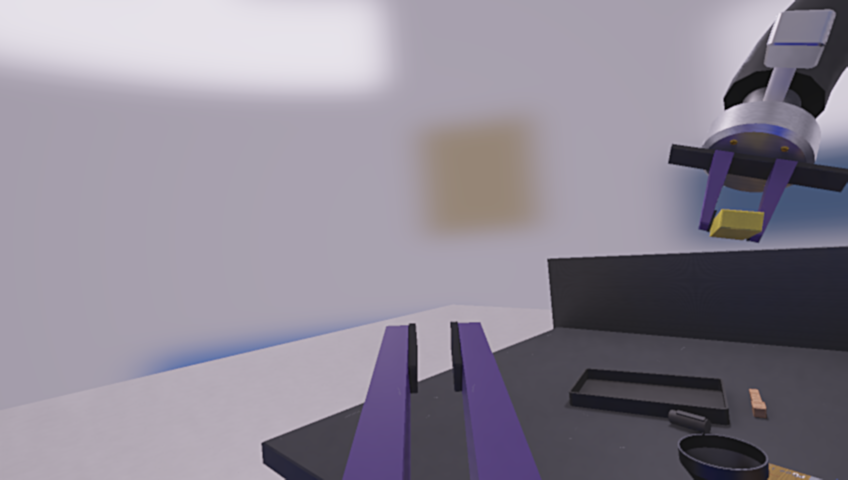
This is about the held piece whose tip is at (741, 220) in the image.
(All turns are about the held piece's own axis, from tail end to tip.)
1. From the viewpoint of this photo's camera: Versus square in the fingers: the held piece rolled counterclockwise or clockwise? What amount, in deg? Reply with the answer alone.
counterclockwise, 9°

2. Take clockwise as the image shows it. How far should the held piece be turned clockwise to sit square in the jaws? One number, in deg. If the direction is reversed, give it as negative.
+9

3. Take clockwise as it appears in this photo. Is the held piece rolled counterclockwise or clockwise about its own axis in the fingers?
counterclockwise

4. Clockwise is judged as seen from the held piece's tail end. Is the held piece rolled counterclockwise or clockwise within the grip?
clockwise
